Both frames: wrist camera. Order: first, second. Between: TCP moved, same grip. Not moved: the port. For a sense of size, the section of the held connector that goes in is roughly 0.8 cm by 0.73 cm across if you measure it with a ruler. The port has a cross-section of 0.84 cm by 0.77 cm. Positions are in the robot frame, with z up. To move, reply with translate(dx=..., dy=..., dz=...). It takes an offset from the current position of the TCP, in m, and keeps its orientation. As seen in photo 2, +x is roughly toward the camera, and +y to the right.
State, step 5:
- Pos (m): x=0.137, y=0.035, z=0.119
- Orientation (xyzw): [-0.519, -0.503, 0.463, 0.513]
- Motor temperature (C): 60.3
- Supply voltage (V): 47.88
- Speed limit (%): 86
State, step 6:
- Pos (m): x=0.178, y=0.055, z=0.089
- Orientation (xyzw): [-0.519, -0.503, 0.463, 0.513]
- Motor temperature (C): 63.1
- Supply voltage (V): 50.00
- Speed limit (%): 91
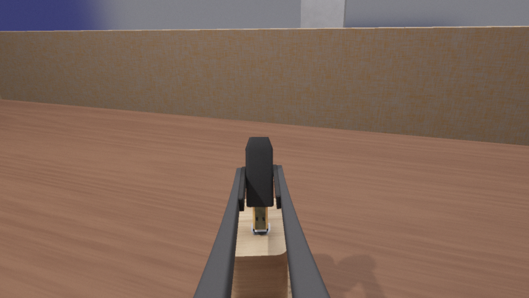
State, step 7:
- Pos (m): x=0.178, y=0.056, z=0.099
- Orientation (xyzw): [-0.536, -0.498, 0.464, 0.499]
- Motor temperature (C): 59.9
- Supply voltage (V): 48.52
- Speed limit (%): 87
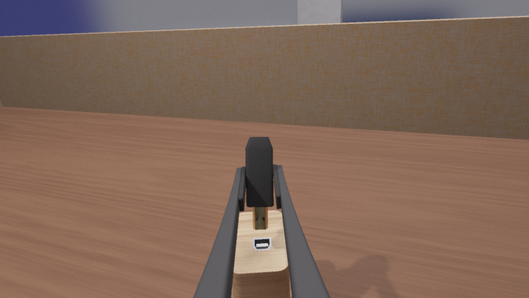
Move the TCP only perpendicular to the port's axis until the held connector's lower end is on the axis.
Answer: translate(dx=-0.003, dy=0.000, dz=0.000)

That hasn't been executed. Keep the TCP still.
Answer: translate(dx=0.000, dy=0.000, dz=0.000)

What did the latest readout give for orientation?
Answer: [-0.536, -0.498, 0.464, 0.499]
